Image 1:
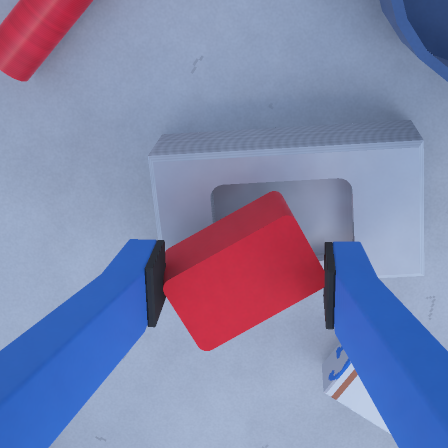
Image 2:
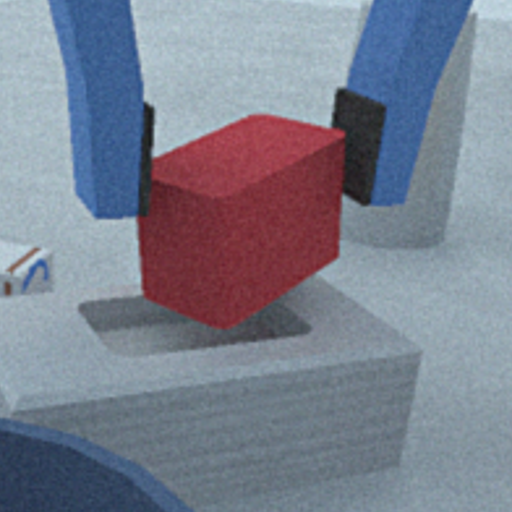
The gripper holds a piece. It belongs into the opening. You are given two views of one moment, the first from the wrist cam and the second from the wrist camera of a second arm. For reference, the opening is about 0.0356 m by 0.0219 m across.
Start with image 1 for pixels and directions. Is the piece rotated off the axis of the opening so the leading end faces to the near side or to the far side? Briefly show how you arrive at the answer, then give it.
If it were straight, the piece would be seen about 23° from end-on
It's seen about 19° from end-on
Its tail end leans 23 - 19 = 4° to the near side, so its leading end points to the far side
Answer: Far side

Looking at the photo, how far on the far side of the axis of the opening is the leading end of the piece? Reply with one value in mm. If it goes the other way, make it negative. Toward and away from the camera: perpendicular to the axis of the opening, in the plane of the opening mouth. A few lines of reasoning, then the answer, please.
Image 1: leading end at (238, 252), opening at (283, 222)
Image 2: leading end at (242, 274), opening at (193, 317)
Let g be the gap along the axis, d the offset away from image 1's camera, and s the offset to the right in image 1
s ≈ -10.4 mm
In image 1 it looks 7.9 mm out along the axis: 0.35 g + 0.94 d + 0.07 s = 7.9
In image 2 it looks 8.2 mm out along the axis: 0.91 g + 0.4 d - 0.12 s = 8.2
Solving: g = 4.3 mm, d = 7.6 mm
Answer: 7.6

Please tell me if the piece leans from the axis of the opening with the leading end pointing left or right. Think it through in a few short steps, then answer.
Leading end at (238, 252)
20 mm back along its center line: (245, 280)
If it were straight, that would be at (232, 286)
The difference has a component of 12.5 px right
At about 4.42 px/mm, that's 12.5 / 4.42 = 2.8 mm
Its tail end leans asin(2.8 / 20) = 8° that way, so its leading end points left
Answer: Left

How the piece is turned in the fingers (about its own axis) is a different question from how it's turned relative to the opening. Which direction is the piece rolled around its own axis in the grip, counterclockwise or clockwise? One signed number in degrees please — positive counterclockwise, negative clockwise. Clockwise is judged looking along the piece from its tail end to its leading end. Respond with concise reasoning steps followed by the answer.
Across its leading end, its midline runs from (180, 284) to (296, 220)
Square in the fingers, that would run from (171, 255) to (303, 250)
So it's rolled about 29° counterclockwise
Answer: 29

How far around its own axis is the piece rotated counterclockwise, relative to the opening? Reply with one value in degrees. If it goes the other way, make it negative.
24

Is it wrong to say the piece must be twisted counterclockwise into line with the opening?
Yes

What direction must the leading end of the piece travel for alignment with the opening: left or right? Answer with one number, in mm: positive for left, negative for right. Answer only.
-10.4

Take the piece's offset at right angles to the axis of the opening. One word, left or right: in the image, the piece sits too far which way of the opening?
left
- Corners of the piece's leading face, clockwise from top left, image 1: (160, 252), (277, 187), (313, 252), (199, 315)
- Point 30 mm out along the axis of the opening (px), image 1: (281, 270)
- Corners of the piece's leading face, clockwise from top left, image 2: (136, 295), (257, 226), (344, 254), (224, 332)
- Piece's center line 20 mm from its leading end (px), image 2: (241, 166)
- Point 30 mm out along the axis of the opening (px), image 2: (209, 139)
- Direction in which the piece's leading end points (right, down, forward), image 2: [0.07, 0.85, 0.52]
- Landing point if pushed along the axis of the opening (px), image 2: (240, 297)
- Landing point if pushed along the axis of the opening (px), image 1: (239, 246)
